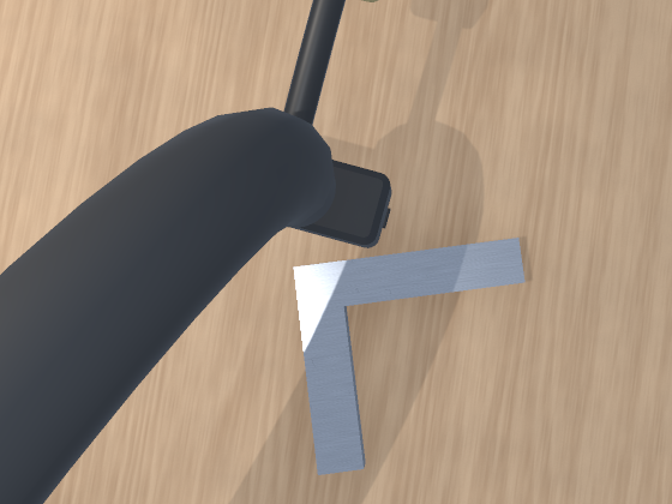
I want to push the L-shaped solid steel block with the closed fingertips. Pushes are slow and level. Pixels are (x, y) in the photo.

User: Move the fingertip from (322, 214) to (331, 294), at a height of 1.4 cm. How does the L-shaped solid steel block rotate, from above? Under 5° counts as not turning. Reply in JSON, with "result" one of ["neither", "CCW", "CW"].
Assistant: {"result": "CCW"}
